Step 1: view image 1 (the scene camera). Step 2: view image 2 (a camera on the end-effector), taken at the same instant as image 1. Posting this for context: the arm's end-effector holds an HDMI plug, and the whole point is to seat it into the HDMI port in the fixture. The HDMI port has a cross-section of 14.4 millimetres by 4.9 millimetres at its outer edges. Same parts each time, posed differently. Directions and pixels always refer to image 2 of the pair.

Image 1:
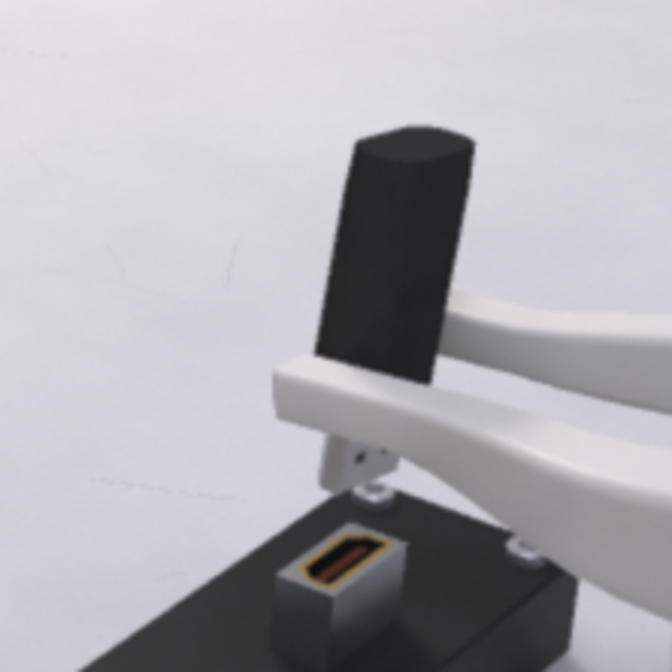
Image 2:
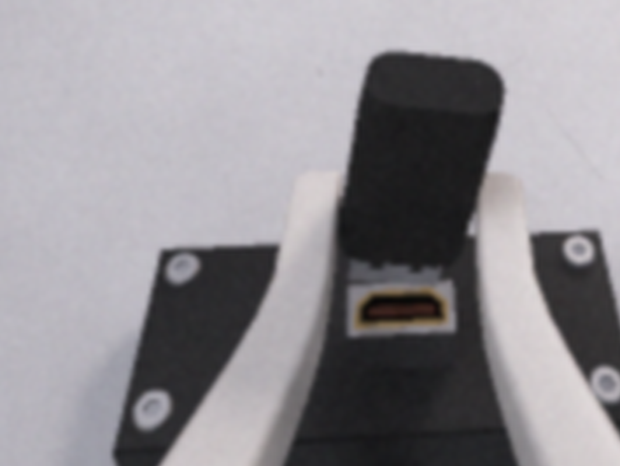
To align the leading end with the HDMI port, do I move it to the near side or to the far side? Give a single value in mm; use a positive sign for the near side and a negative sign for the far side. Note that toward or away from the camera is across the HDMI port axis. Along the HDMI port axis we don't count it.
-1
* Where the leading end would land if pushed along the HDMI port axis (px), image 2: (393, 314)

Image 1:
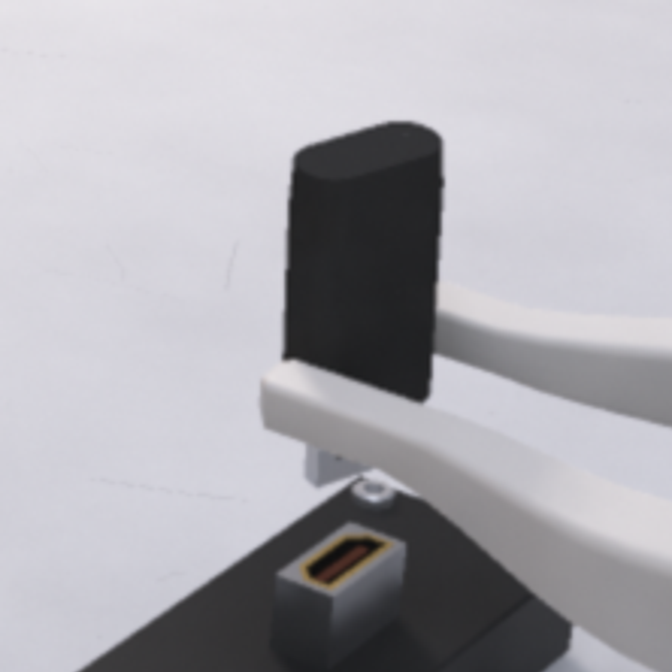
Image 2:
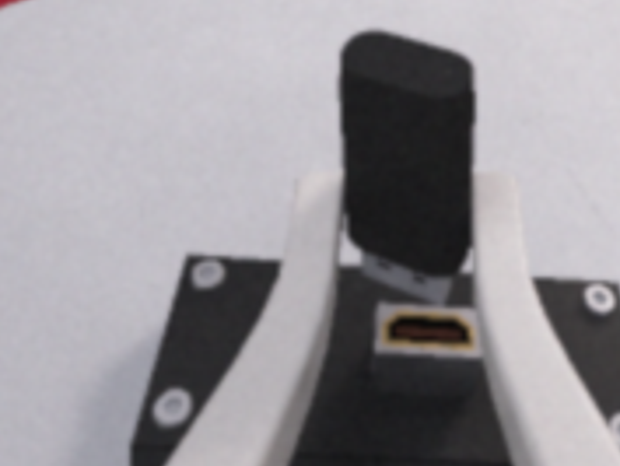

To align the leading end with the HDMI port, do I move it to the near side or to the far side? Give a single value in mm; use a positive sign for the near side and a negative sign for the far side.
-4
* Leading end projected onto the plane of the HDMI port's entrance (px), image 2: (398, 344)

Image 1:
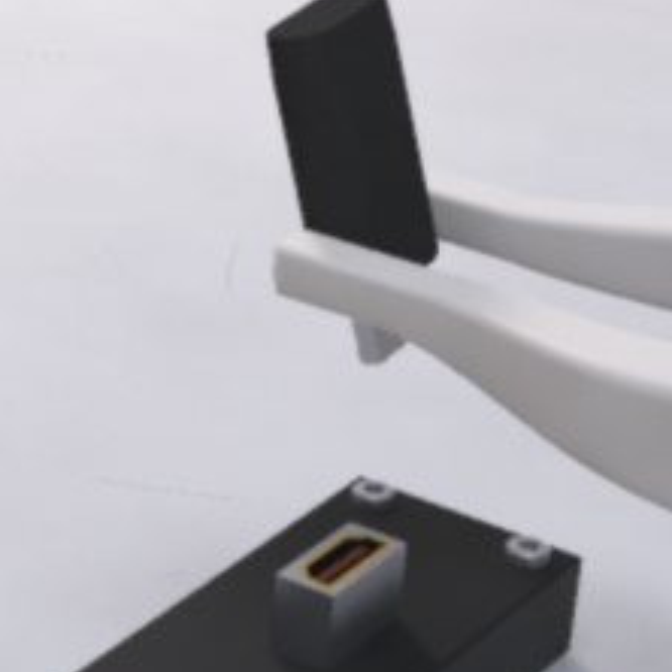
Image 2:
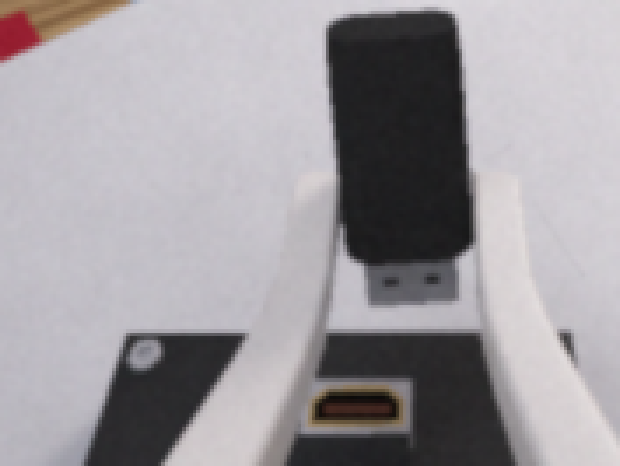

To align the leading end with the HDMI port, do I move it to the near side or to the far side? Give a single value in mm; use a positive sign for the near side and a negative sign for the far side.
0
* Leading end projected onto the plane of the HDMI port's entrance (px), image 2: (414, 398)
